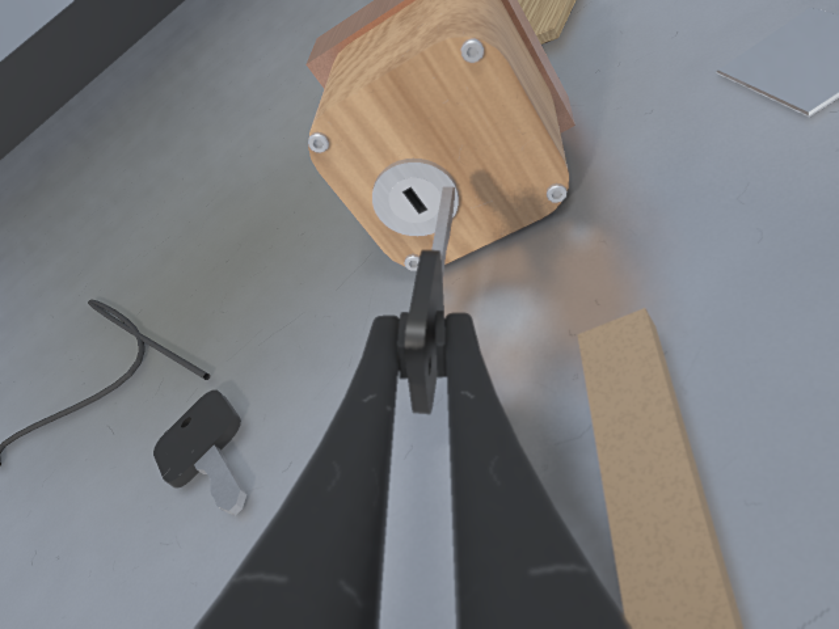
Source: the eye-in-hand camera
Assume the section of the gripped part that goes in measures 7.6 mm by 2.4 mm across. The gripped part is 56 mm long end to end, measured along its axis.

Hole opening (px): (415, 200)
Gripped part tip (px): (449, 190)
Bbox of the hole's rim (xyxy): [401, 186, 428, 214]
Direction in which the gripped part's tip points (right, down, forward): [0.13, -0.77, 0.63]
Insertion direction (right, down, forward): [0.04, -0.66, 0.75]

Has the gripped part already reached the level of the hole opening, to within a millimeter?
No
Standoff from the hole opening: 10.8 mm
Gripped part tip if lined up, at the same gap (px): (412, 224)

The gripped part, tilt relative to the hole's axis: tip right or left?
Right

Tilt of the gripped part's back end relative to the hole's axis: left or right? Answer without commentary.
Left

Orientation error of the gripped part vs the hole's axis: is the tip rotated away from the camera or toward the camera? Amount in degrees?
9.5° toward

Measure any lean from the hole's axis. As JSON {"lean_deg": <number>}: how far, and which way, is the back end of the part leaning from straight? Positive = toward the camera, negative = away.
{"lean_deg": -9.5}

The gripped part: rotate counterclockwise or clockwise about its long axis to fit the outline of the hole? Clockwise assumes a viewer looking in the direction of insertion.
Counterclockwise

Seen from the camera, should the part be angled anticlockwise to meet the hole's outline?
Yes

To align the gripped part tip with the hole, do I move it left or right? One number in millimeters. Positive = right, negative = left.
-8.4

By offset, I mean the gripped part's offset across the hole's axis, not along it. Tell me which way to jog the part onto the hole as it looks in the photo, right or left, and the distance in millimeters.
Left, 8.4 millimeters

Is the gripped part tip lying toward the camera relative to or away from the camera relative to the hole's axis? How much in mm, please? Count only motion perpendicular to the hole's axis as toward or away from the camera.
10.3 mm toward

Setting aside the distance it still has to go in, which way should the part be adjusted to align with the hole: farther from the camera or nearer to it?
Farther
